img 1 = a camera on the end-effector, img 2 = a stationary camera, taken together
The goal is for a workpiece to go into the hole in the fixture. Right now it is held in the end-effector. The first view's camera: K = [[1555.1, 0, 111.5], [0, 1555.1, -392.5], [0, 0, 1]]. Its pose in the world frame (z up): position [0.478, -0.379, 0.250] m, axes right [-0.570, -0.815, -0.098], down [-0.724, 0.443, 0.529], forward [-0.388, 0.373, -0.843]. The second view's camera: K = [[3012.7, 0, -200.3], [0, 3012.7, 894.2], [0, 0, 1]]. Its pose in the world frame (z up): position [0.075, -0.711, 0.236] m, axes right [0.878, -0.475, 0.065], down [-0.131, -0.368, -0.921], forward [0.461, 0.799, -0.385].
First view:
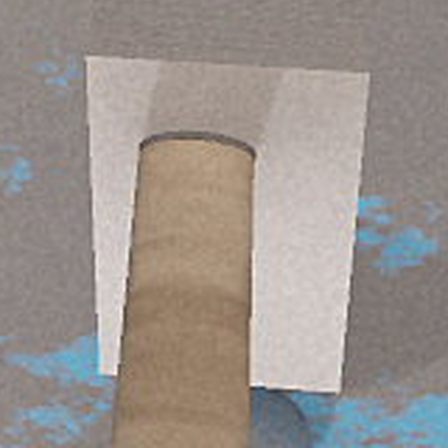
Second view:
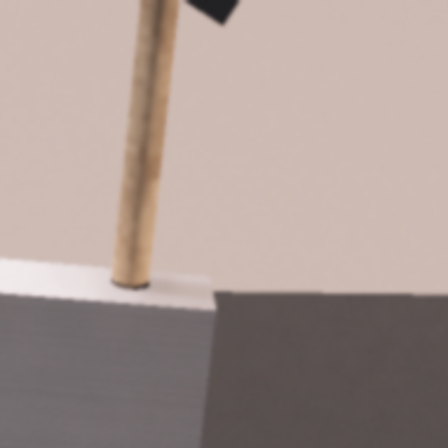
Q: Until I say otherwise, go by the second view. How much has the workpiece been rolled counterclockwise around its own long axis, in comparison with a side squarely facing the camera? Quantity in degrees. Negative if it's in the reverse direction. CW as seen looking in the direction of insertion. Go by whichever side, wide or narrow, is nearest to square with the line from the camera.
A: 2
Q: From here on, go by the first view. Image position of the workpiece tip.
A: x=196, y=153
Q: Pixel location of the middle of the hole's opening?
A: x=197, y=152
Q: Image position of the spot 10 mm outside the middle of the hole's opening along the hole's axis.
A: x=192, y=234
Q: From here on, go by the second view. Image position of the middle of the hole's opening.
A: x=130, y=282
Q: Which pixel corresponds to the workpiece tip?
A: x=129, y=281
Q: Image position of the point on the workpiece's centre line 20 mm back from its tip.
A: x=142, y=159
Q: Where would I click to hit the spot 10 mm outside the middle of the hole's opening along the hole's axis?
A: x=136, y=222
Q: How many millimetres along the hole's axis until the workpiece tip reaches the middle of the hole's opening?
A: 0.2 mm
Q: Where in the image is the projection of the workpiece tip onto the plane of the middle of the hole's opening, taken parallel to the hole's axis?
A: x=129, y=282
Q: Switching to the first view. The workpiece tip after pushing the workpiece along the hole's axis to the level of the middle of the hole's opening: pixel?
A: x=196, y=152
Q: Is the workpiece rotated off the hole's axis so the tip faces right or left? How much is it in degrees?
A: 0°
